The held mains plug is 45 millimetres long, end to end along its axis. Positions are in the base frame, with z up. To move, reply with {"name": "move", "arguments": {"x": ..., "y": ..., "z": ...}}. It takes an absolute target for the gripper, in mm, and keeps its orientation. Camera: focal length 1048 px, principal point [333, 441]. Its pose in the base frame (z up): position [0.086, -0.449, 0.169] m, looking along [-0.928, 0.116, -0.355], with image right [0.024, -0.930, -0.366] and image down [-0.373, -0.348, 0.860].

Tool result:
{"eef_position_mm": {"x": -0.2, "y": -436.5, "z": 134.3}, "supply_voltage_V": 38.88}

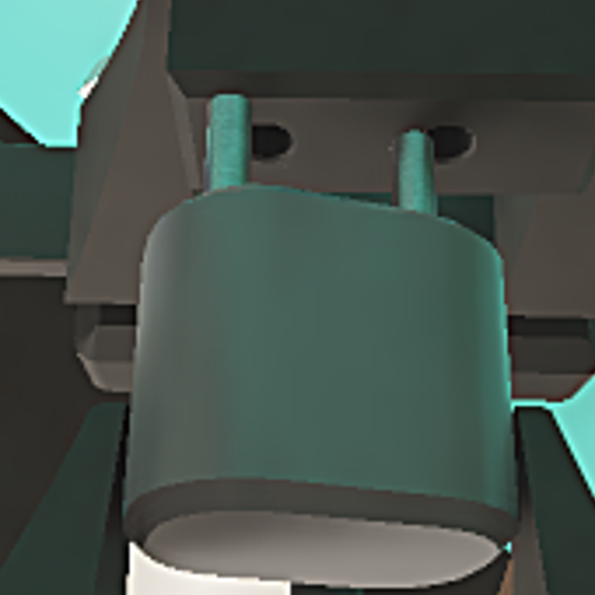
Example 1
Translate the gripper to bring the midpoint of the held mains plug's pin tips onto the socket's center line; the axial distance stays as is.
{"name": "move", "arguments": {"x": -5.1, "y": -439.8, "z": 133.0}}
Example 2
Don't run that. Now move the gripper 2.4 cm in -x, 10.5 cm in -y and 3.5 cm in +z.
{"name": "move", "arguments": {"x": -24.2, "y": -541.5, "z": 169.3}}
